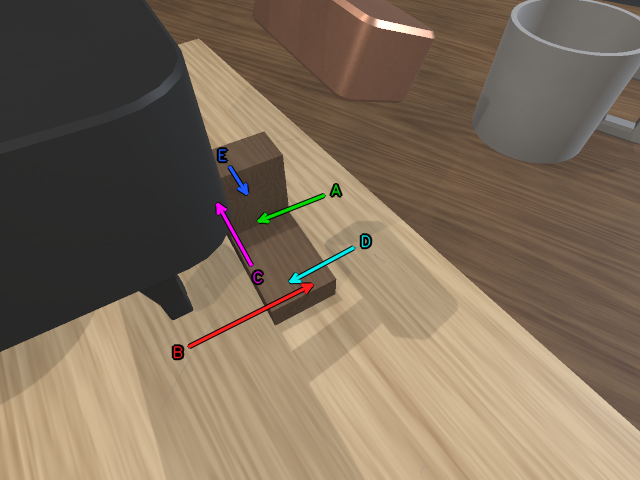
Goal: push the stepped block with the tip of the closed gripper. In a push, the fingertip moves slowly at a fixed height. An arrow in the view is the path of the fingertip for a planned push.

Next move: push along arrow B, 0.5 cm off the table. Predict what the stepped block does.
It slides, and turns counterclockwise by about 35° (seen from above).

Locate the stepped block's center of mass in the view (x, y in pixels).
[262, 223]
